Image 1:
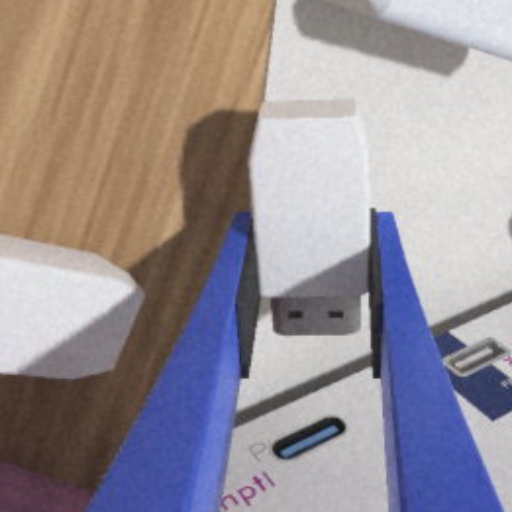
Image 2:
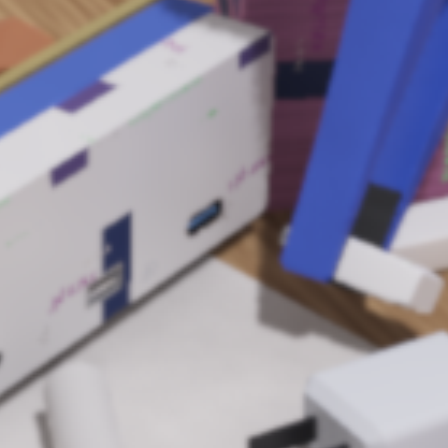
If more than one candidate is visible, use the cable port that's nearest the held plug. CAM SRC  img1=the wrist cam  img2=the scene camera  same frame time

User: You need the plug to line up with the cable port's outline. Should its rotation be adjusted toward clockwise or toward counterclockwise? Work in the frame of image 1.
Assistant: It should be adjusted toward counterclockwise.

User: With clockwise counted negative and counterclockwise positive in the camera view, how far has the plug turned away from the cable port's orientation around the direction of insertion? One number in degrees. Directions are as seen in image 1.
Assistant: -34°

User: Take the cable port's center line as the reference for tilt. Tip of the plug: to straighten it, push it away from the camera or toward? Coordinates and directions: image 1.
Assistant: Away

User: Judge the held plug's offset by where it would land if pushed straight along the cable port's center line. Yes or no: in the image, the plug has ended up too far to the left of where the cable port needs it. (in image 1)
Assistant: No

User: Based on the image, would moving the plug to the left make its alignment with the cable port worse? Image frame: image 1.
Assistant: No

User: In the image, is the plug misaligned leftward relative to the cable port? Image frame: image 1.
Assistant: No

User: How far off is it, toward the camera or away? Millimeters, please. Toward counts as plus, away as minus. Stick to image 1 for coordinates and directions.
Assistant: +2.8 mm

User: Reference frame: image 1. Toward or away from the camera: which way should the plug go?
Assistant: Away from the camera
